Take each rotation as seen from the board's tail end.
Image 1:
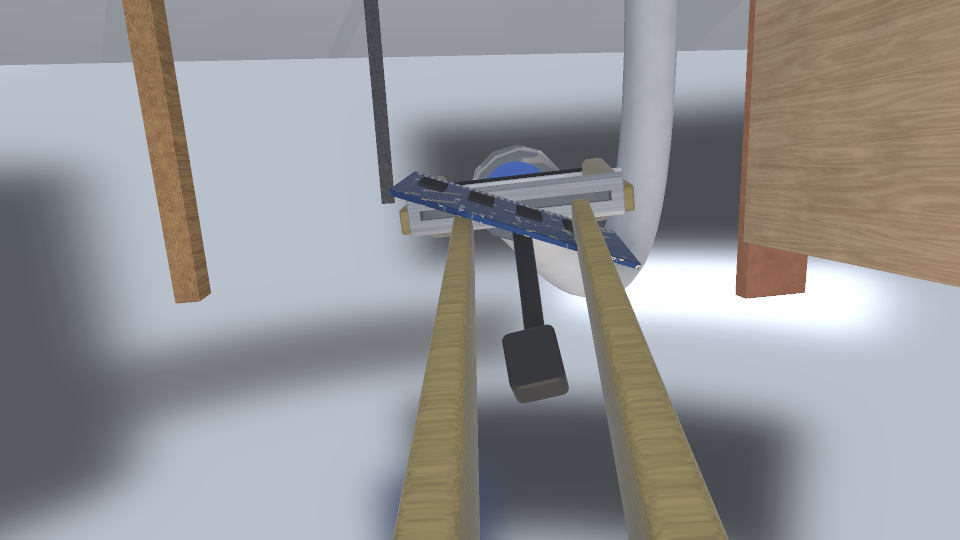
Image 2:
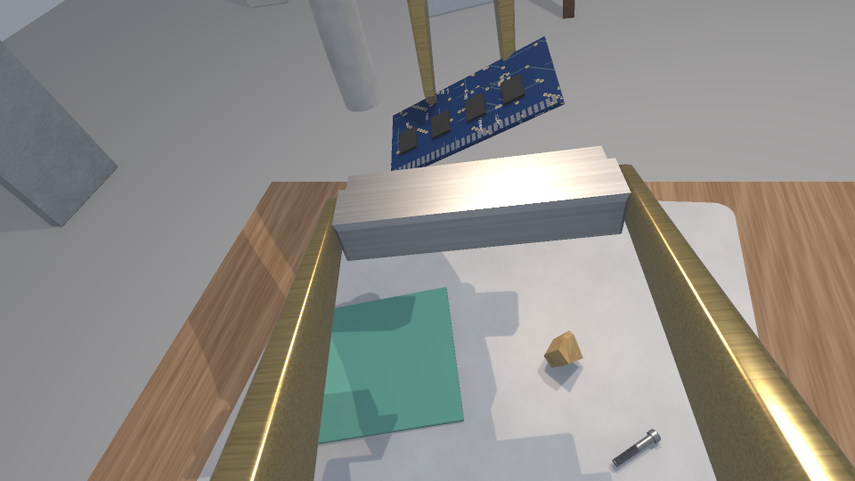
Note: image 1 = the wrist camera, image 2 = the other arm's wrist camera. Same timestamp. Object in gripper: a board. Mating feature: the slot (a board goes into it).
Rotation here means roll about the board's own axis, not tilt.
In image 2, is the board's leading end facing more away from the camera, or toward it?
toward
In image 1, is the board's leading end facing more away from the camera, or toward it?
away
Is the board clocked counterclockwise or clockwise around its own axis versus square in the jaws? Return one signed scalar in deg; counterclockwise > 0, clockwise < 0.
-23
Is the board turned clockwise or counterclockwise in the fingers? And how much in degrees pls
clockwise, 23°
